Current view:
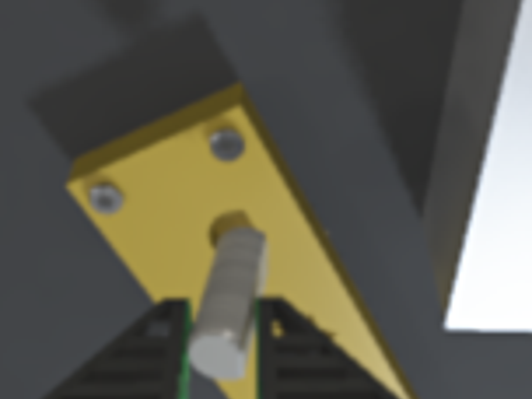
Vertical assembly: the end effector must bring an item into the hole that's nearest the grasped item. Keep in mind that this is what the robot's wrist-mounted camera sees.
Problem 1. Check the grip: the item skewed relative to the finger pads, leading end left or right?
right
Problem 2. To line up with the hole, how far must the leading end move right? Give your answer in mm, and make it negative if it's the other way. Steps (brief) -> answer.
Leading end at (249, 250), hole at (239, 235)
Gap along the axis ≈ 15.3 mm
Pushed straight in, it lands at (250, 202)
Its miss has a component of 10.2 px right
Scale that way ≈ 5.13 px/mm
Offset = 10.2 / 5.13 = 2.0 mm
So: -2.0
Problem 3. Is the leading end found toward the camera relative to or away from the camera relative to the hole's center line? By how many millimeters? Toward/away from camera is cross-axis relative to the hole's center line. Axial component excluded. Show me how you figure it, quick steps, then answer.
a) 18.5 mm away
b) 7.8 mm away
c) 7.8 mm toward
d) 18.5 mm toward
Leading end at (249, 250), hole at (239, 235)
Gap along the axis ≈ 15.3 mm
Pushed straight in, it lands at (250, 202)
Its miss has a component of 33.2 px toward the camera
Scale that way ≈ 4.23 px/mm
Offset = 33.2 / 4.23 = 7.8 mm
So: c
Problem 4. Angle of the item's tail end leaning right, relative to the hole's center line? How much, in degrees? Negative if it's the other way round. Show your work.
Leading end at (249, 250)
20 mm back along its center line: (228, 330)
If it were straight, that would be at (247, 325)
The difference has a component of 18.7 px left
At about 6.21 px/mm, that's 18.7 / 6.21 = 3.0 mm
Its tail end leans asin(3.0 / 20) = 9° that way, so its leading end points right
So: -9
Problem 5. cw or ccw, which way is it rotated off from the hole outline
cw
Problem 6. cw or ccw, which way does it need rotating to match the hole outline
ccw
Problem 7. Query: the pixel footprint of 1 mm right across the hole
5.1
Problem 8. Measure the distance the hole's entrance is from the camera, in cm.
17.0 cm
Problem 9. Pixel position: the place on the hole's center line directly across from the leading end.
(237, 284)
